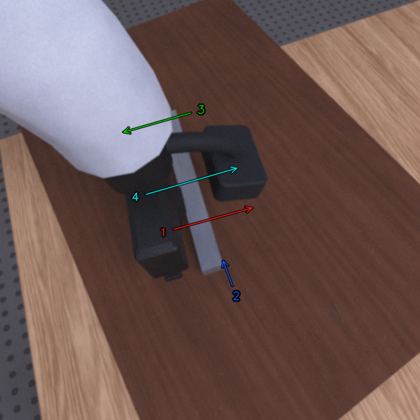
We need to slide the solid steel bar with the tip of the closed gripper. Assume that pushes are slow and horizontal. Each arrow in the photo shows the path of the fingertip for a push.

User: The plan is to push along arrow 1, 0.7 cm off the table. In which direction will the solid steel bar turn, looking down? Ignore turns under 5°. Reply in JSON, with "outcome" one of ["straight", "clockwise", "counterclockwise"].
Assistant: {"outcome": "counterclockwise"}
